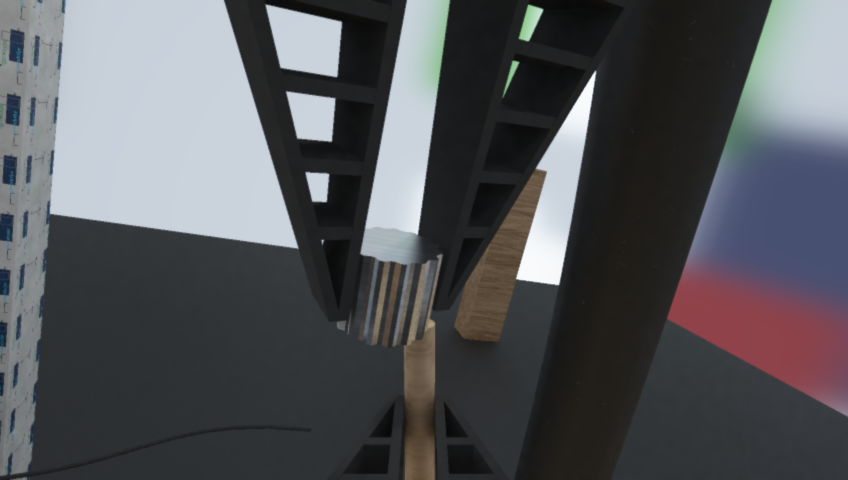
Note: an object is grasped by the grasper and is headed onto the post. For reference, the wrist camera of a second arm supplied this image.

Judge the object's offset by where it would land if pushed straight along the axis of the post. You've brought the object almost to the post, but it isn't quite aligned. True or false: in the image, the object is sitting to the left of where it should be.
True
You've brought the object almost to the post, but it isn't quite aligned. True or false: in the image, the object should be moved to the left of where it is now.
False
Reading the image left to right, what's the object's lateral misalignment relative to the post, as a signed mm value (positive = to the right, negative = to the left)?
-8.8 mm
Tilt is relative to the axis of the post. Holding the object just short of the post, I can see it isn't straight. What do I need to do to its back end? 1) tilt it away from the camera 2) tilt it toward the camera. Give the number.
1
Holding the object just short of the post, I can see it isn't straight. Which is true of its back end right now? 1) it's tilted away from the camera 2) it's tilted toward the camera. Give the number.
2
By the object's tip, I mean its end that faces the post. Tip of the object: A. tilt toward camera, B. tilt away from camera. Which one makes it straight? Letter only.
A
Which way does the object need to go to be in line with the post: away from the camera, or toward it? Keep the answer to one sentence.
It needs to go away from the camera.
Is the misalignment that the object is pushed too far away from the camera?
No
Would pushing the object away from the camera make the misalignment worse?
No
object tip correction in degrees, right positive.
10
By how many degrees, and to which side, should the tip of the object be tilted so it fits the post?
10° to the right
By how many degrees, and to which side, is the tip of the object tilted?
10° to the left
